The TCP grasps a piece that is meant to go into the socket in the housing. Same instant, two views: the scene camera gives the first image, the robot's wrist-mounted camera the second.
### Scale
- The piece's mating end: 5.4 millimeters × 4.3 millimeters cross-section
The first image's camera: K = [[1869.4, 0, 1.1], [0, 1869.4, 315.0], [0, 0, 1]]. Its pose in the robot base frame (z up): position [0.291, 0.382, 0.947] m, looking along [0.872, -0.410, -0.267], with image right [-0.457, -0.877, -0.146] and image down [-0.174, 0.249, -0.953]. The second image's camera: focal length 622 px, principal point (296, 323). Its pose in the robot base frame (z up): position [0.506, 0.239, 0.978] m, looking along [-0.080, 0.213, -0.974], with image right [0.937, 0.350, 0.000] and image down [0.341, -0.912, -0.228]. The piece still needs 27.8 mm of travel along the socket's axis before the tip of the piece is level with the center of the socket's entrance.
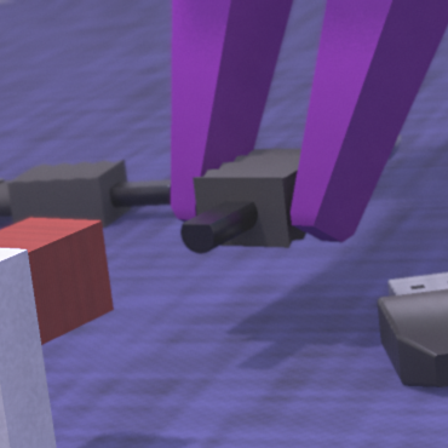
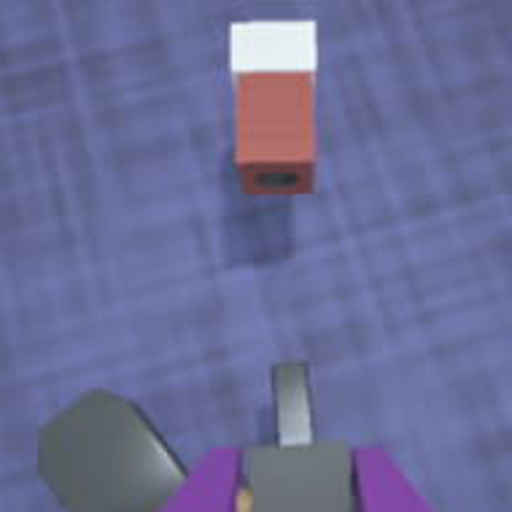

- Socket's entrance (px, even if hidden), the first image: (71, 263)
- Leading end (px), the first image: (197, 235)
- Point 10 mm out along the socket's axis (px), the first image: (120, 241)
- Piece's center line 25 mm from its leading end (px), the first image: (285, 188)
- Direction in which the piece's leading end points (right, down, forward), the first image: [-0.59, 0.30, -0.75]
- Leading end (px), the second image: (288, 364)
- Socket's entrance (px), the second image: (276, 179)
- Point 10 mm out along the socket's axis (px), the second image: (278, 241)
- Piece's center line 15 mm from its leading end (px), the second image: (298, 467)
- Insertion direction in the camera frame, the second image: [-0.03, -0.97, 0.23]
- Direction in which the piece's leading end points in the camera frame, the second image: [-0.10, -0.97, 0.23]
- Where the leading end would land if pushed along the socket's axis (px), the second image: (284, 191)
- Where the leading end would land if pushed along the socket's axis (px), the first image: (69, 294)
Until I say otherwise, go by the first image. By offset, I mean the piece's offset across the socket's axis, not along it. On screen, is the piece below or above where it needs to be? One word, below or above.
below
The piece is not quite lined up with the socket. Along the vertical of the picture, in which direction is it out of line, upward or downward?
Downward
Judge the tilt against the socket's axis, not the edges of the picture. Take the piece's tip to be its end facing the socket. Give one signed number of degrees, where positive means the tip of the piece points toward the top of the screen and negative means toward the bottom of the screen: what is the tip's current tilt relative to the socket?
-2
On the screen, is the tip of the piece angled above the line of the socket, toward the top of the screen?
No
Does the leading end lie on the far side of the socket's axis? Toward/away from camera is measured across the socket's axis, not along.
Yes
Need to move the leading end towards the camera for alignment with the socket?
Yes
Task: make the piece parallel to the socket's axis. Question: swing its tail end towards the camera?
Yes
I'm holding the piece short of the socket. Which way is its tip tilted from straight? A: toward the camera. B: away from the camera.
A
